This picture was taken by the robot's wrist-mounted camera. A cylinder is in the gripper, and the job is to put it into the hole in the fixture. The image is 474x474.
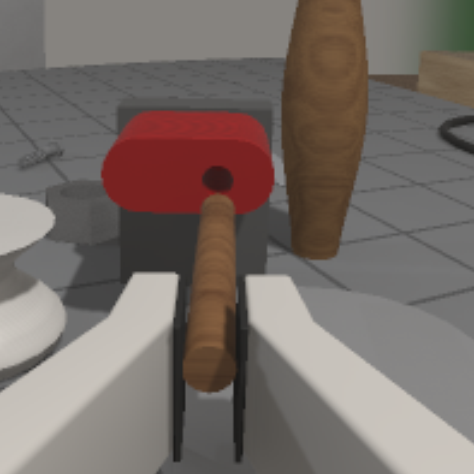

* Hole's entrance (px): x=217, y=180
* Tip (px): x=217, y=210
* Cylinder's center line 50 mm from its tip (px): x=212, y=299
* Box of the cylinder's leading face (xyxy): [201, 194, 234, 226]
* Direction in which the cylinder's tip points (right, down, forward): [0.03, -0.35, 0.93]
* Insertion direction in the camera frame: [0.03, -0.35, 0.94]
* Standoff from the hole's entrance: 2.26 cm
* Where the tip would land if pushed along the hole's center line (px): x=219, y=183
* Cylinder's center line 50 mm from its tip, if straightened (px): x=212, y=298
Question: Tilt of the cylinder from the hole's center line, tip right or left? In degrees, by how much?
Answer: 0°
